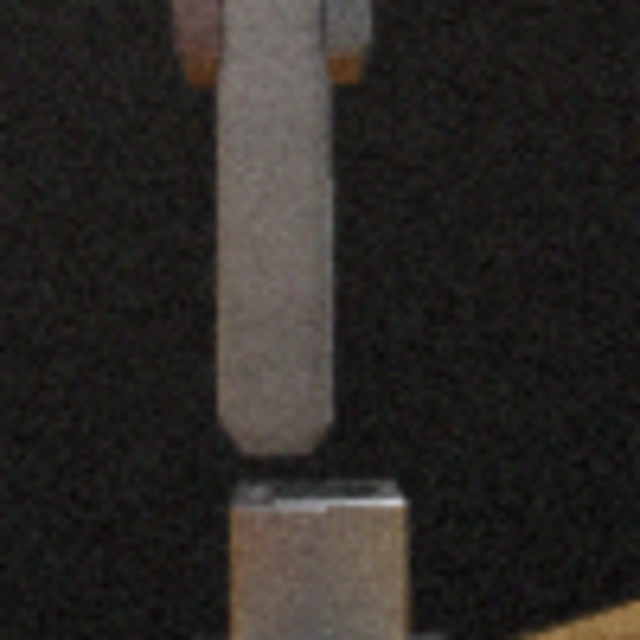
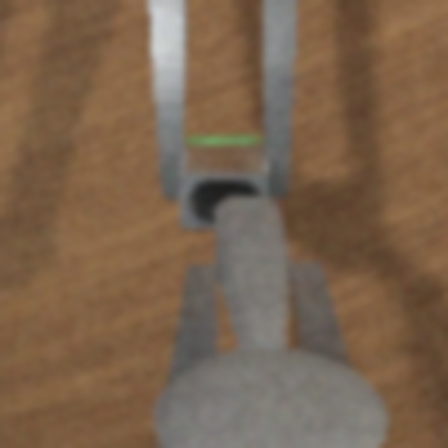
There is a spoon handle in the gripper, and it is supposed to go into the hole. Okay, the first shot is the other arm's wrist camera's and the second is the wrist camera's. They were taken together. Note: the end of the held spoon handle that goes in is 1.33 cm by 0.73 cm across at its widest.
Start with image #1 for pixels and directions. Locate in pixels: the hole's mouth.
(317, 492)
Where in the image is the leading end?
(276, 452)
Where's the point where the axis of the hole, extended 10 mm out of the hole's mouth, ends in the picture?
(316, 410)
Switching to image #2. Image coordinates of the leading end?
(246, 209)
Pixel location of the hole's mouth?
(225, 201)
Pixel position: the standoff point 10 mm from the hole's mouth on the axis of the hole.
(225, 212)
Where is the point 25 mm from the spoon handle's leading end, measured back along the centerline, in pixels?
(250, 240)
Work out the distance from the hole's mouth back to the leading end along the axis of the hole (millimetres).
4.8
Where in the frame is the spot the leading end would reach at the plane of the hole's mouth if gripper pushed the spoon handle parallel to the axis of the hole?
(246, 203)
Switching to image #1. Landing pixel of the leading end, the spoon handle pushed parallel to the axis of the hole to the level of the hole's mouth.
(277, 491)
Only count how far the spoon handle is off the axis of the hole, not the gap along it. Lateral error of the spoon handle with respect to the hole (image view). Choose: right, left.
Left
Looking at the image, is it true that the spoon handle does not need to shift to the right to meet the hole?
No
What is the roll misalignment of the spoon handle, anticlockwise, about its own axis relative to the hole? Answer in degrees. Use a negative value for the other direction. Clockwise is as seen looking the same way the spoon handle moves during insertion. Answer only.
0
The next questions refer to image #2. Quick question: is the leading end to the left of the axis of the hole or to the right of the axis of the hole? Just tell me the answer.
Right
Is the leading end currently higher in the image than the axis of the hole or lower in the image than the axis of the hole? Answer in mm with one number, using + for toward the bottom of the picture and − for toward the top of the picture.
0.6
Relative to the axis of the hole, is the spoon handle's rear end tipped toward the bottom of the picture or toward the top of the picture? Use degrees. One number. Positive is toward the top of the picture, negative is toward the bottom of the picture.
0
